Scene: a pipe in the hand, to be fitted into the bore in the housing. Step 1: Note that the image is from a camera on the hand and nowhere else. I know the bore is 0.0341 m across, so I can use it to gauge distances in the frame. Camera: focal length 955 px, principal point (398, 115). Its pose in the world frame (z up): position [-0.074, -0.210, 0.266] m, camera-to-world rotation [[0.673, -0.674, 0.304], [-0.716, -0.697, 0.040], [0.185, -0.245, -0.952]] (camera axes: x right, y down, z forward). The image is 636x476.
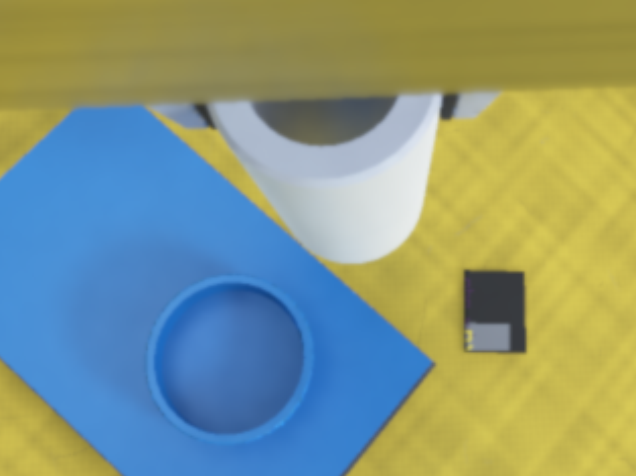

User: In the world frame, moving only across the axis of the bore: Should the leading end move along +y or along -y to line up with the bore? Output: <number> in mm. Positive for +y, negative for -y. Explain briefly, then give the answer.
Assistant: Move right ≈ -25.9 mm, along [0.68, -0.73, 0.08]
Move toward the bottom of the picture ≈ 32.4 mm, along [-0.74, -0.67, 0.07]
y: -25.9 × -0.73 + 32.4 × -0.67 = -2.8 mm
Final answer: -2.8
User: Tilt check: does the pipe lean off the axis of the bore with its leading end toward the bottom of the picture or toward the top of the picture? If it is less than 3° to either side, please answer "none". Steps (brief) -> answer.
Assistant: Leading end at (351, 191)
50 mm back along its center line: (339, 137)
If it were straight, that would be at (369, 118)
The difference has a component of 18.8 px toward the bottom of the picture
At about 5.78 px/mm, that's 18.8 / 5.78 = 3.3 mm
Its tail end leans asin(3.3 / 50) = 4° that way, so its leading end points toward the top of the picture
Final answer: up
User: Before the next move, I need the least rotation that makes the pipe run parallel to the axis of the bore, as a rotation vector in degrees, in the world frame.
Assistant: [2, 6, -1]
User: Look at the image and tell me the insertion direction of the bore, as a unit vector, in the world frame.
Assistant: [0.00, -0.11, -0.99]
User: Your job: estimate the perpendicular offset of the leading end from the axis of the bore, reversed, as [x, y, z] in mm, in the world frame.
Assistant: [-41.4, -2.9, 0.1]
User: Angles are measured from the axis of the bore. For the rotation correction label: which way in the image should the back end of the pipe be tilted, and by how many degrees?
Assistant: Right, 6°
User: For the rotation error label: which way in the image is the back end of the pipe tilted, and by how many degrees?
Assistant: Left, 6°
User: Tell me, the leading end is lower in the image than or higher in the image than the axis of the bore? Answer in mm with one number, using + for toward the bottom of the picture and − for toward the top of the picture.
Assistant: -32.4
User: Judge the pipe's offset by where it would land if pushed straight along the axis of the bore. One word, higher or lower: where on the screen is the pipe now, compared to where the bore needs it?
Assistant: higher
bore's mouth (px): (229, 356)
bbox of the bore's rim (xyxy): [154, 282, 303, 434]
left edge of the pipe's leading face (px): (280, 191)
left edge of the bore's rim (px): (154, 356)
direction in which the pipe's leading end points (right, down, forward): [-0.01, 0.26, 0.97]
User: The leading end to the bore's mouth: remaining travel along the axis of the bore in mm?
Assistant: Unclear from nearly end-on: probably 19 to 43 mm. A side view would settle it.
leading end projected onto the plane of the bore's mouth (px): (345, 220)
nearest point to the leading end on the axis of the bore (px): (220, 345)
